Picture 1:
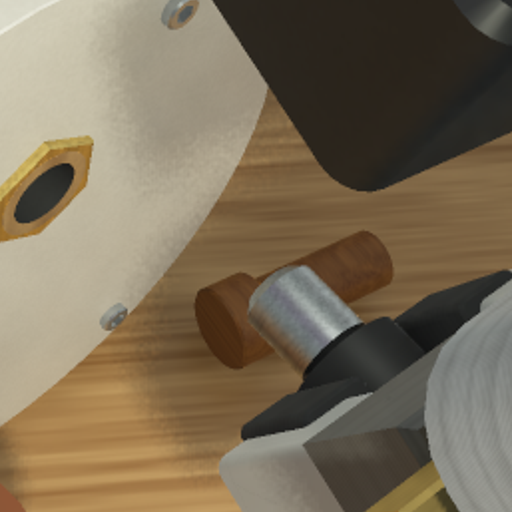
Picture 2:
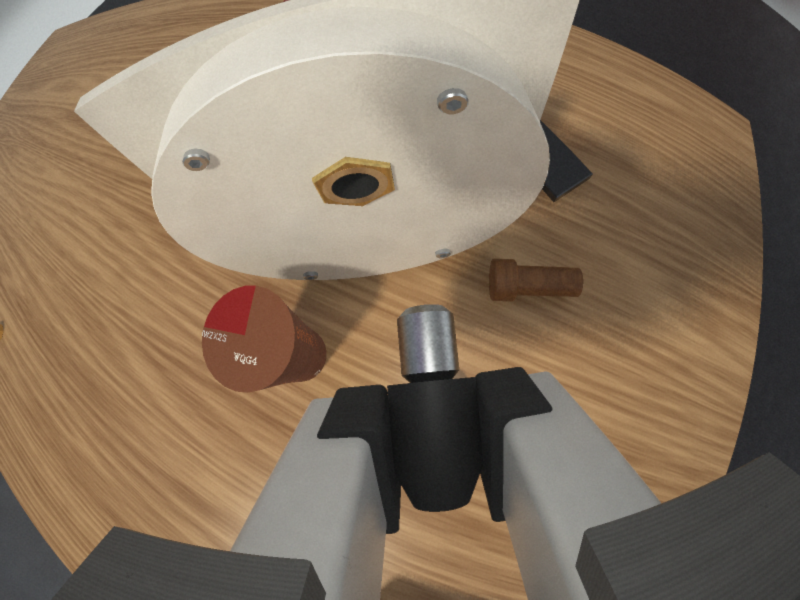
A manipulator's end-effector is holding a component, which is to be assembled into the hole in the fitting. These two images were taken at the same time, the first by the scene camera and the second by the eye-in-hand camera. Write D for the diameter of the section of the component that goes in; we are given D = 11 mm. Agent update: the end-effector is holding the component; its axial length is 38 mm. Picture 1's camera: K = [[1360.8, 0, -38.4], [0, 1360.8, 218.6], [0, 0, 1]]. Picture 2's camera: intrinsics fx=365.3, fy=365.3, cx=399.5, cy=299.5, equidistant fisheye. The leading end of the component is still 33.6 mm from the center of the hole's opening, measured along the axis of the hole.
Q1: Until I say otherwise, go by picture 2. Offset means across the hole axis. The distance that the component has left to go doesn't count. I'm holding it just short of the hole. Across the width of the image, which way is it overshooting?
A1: To the right.
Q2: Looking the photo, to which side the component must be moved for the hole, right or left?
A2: Left
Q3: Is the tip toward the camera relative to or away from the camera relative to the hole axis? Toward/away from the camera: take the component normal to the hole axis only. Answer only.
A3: Toward
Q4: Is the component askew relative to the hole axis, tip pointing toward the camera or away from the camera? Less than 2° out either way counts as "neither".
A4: neither
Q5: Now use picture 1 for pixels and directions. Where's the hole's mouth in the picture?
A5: (44, 193)
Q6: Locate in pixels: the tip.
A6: (270, 286)
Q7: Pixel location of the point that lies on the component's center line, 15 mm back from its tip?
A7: (348, 367)
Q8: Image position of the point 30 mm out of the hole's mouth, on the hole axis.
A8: (185, 333)
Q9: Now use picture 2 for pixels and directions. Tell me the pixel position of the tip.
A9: (424, 309)
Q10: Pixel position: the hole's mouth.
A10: (355, 186)
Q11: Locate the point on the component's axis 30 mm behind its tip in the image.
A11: (438, 465)
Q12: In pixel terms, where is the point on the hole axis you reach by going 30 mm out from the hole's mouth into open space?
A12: (369, 306)
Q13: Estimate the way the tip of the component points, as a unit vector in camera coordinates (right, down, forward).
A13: [-0.08, -0.97, 0.24]
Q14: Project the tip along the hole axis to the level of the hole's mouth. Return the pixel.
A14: (399, 165)
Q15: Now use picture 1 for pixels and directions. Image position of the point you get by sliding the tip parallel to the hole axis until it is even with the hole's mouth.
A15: (106, 133)
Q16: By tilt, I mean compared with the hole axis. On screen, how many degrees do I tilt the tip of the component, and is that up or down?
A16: 3°, down
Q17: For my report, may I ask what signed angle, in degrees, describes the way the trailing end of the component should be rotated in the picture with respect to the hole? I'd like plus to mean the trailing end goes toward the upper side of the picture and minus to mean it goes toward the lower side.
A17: +3°
